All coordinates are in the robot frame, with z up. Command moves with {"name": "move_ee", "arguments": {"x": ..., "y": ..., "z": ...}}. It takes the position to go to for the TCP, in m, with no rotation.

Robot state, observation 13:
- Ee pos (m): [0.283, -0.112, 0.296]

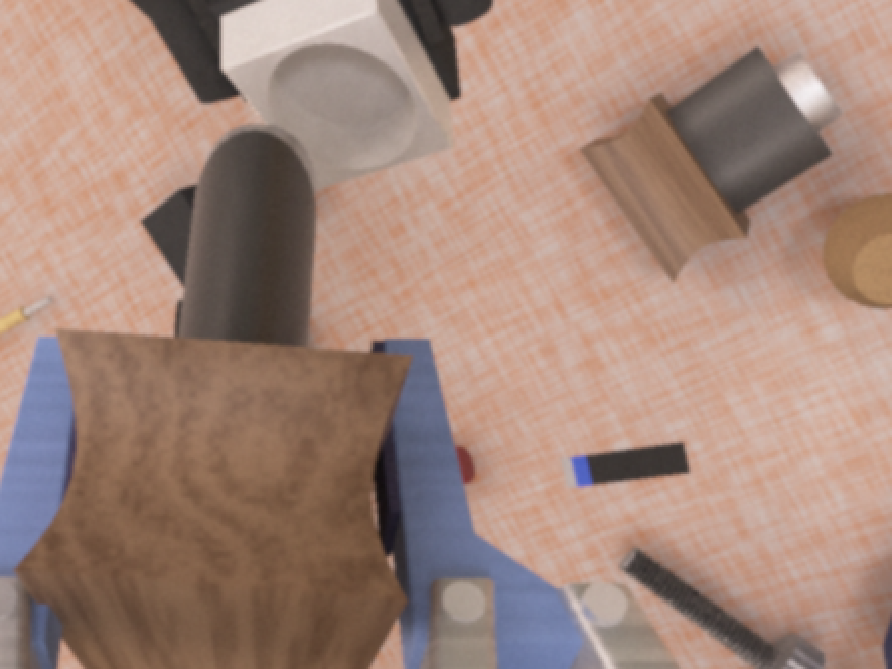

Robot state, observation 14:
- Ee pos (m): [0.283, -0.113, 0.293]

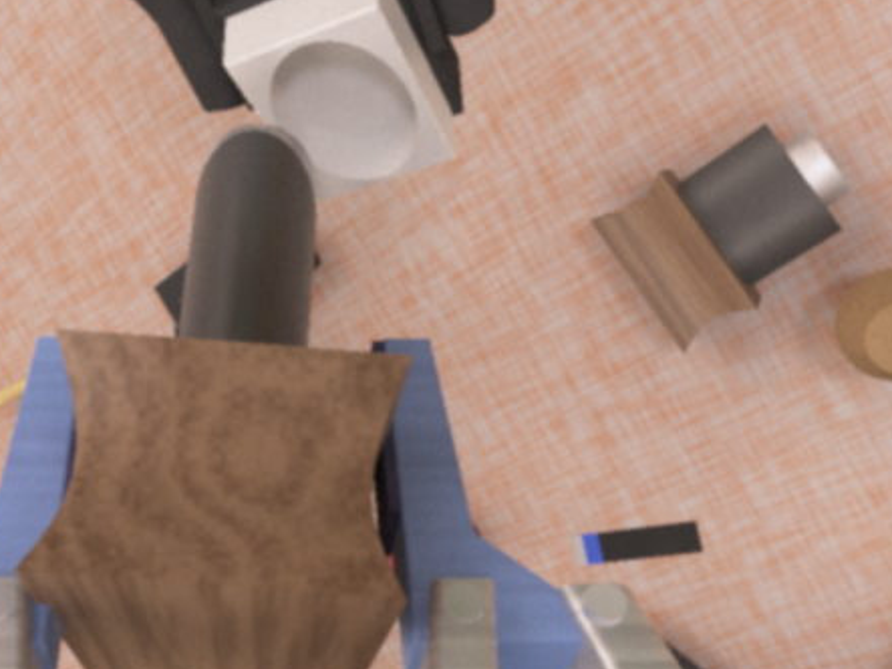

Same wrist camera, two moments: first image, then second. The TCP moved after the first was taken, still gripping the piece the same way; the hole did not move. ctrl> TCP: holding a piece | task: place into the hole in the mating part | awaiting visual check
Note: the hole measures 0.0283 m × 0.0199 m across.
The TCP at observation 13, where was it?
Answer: [0.283, -0.112, 0.296]

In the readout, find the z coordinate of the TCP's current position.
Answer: 0.293 m
